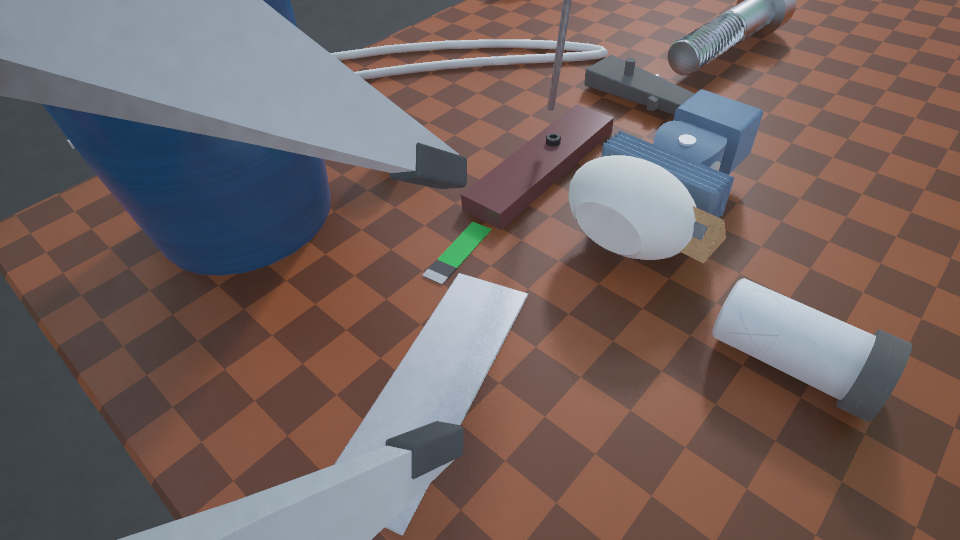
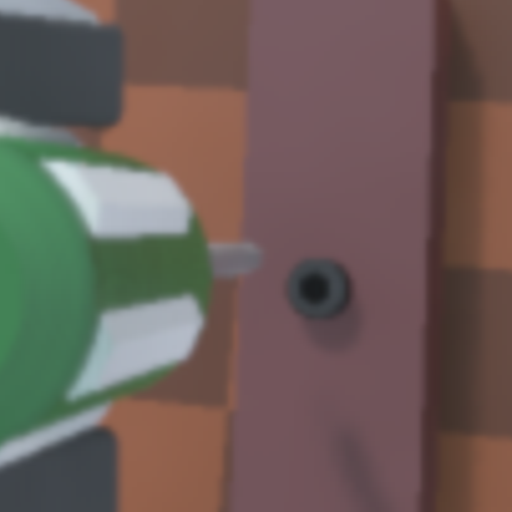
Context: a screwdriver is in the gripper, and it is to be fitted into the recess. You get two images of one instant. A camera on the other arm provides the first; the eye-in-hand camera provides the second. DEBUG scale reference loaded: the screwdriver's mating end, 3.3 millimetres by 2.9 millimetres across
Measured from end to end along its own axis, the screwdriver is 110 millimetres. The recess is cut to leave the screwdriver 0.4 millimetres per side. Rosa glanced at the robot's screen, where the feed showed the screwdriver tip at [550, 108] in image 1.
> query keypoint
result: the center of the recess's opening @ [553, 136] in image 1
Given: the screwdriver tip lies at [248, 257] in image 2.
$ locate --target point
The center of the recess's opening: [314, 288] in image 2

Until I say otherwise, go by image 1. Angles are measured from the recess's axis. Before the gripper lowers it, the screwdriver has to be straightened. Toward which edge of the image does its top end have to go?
Left
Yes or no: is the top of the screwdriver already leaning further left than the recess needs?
no
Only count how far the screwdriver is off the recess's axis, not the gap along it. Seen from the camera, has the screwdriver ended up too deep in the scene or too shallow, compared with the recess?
Too deep
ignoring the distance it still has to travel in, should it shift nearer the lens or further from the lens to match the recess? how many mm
nearer the lens, 4.7 mm
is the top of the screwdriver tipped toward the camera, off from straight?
yes
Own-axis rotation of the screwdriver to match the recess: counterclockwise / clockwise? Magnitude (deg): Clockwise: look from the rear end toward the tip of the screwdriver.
Hard to tell from this view: probably between 20° clockwise and 21° counterclockwise. I'd look again from closer, or from another side.
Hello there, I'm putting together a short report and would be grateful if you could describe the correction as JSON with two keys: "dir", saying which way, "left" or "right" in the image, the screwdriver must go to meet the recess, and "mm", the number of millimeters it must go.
{"dir": "right", "mm": 1.7}
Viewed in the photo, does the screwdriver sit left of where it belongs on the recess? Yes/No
Yes
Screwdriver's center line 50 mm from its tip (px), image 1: [566, 6]
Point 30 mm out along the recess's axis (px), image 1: [555, 77]
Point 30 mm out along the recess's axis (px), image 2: [229, 281]
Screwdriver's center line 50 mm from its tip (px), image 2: [152, 268]
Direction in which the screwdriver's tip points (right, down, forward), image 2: [0.18, 0.05, 0.98]
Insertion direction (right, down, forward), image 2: [0.33, 0.10, 0.94]
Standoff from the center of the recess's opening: 11.8 mm
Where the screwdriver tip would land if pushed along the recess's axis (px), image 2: [281, 261]
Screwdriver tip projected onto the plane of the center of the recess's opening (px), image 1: [549, 130]
